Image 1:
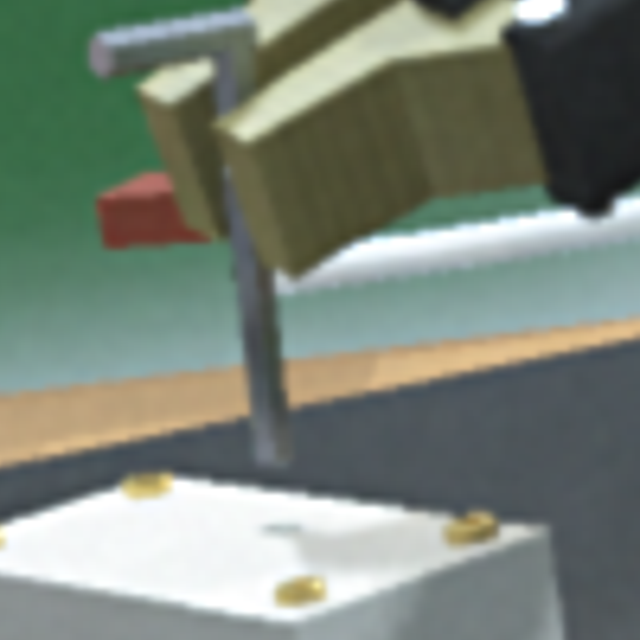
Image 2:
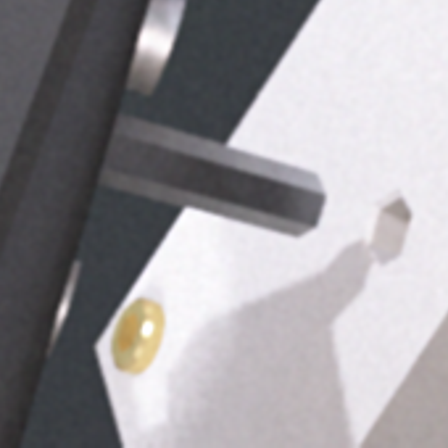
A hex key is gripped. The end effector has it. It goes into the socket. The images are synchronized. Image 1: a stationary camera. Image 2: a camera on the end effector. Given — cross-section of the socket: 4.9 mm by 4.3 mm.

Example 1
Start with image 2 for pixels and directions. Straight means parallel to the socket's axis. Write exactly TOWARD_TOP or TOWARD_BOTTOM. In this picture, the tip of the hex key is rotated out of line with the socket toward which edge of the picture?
TOWARD_TOP
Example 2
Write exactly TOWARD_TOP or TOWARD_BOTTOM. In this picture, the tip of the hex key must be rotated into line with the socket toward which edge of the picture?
TOWARD_BOTTOM
